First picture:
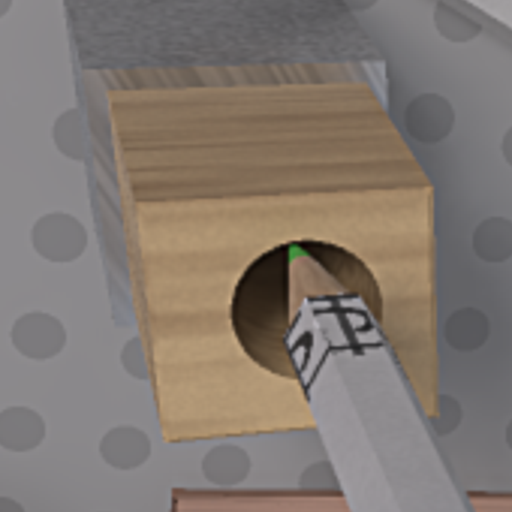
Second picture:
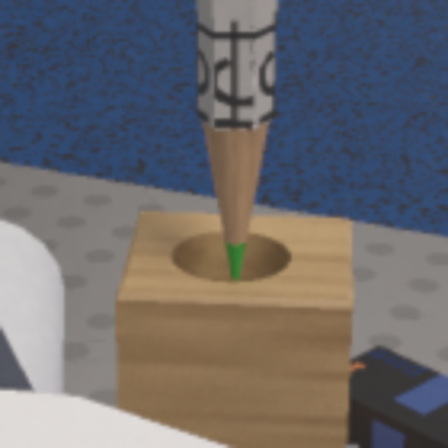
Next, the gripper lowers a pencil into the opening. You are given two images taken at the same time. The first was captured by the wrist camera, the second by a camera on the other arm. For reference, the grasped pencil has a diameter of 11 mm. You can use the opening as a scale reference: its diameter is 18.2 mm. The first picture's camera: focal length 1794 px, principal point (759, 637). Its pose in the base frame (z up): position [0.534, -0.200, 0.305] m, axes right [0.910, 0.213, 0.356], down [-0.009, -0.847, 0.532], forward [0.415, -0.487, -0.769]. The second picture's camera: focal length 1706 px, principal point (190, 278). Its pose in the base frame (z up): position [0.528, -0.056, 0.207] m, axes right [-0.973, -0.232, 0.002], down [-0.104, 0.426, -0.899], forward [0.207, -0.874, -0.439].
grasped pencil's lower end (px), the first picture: (294, 249)
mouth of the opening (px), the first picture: (307, 311)
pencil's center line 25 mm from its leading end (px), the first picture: (333, 335)
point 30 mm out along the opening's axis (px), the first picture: (352, 419)
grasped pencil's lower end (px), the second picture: (235, 278)
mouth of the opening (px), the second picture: (231, 255)
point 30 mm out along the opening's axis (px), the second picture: (233, 67)
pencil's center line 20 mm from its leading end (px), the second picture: (235, 151)
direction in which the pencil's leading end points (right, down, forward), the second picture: [0.01, 0.90, 0.43]
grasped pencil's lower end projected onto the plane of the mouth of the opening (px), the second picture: (235, 279)
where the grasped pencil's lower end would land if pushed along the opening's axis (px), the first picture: (294, 248)

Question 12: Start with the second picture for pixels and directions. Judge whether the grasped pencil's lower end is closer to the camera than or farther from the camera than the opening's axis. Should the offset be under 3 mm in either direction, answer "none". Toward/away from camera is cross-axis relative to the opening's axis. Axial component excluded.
closer

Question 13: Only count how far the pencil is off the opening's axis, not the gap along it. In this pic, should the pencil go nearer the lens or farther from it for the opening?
Farther
